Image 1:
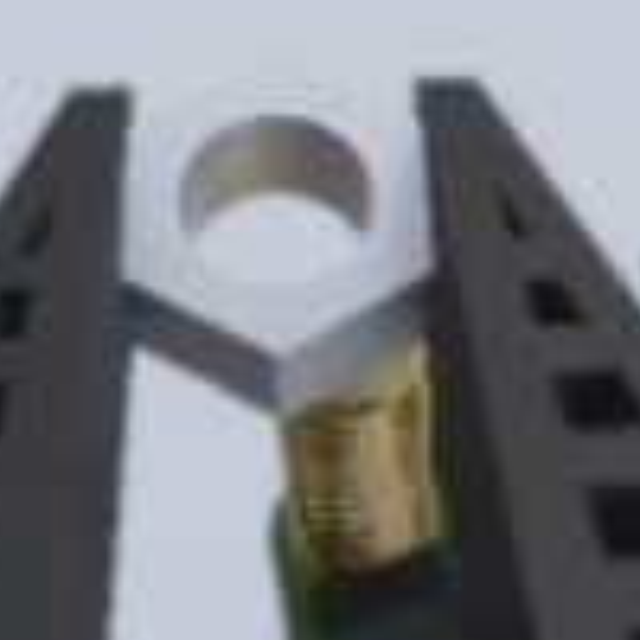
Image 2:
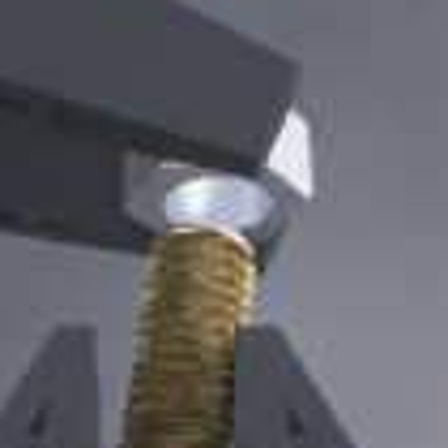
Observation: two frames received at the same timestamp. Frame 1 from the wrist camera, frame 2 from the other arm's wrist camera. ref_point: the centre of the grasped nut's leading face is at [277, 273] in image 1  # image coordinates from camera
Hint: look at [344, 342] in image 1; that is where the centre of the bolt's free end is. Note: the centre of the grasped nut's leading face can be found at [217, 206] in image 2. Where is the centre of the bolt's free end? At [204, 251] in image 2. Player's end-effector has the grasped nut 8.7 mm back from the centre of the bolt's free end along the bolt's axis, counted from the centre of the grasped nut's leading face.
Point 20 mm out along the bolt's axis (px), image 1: [328, 163]
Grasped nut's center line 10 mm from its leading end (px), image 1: [275, 198]
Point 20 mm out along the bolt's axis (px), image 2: [226, 105]
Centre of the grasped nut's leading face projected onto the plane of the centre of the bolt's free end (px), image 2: [208, 270]
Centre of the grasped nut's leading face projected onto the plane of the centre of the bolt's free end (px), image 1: [287, 345]
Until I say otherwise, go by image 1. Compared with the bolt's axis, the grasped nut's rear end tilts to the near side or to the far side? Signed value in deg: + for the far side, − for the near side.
-8.7
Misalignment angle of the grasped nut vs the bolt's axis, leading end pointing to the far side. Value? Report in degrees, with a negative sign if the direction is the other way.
8.7
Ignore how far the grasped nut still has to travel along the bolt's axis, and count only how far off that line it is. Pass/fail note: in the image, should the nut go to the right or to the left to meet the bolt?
To the right
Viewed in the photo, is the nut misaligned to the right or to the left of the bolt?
Left
